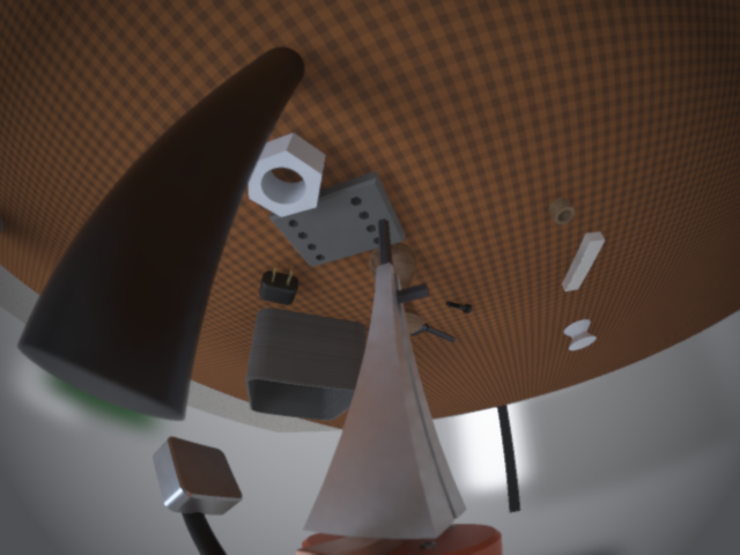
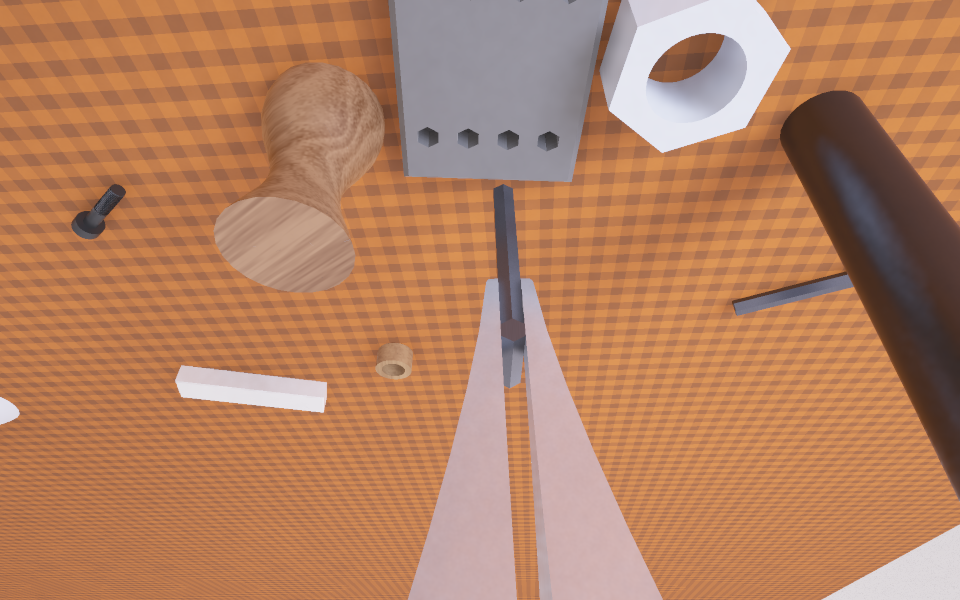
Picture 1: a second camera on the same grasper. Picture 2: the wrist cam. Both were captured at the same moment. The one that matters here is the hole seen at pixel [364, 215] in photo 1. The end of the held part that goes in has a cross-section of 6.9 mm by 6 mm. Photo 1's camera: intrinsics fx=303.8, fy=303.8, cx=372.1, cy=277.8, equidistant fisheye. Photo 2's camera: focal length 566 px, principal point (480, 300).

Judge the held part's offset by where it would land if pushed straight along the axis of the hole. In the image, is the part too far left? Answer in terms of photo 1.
No
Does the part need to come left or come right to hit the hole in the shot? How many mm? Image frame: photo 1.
Left, 11.3 mm
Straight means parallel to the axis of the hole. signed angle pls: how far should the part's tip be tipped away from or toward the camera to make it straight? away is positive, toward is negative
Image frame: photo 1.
-1.7°
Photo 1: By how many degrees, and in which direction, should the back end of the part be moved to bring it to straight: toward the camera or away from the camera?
1.7°, away from the camera
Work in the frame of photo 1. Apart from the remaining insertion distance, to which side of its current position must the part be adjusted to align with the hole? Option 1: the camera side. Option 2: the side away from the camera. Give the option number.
2
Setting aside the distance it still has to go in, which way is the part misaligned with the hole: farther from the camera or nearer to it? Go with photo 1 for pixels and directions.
Nearer
